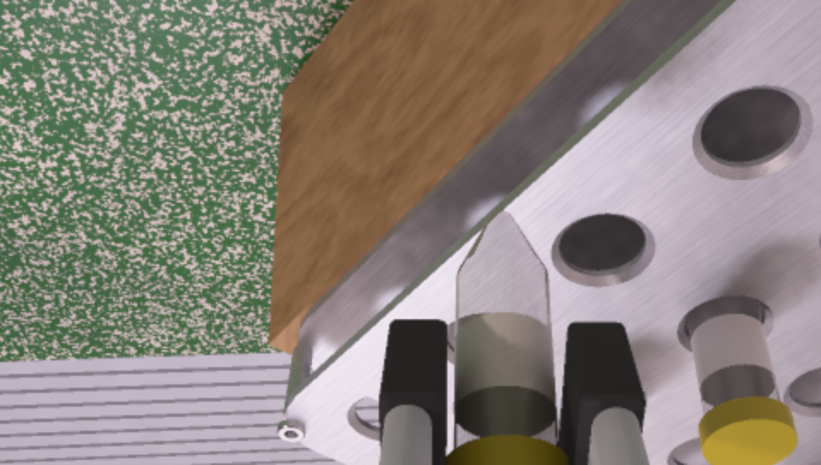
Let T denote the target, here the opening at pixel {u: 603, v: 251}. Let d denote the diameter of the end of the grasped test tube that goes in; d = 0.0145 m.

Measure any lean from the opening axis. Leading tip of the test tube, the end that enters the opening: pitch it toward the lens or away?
Away
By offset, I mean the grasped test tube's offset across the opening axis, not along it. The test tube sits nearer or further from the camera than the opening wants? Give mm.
Nearer, 21.1 mm.
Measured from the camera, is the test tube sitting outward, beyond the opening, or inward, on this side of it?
Inward
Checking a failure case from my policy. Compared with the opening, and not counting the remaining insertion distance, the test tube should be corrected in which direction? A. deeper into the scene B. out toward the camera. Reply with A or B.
A
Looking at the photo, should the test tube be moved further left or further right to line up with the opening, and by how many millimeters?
Further right, 17.3 mm
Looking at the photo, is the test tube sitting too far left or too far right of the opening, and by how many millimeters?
Too far left, 17.3 mm
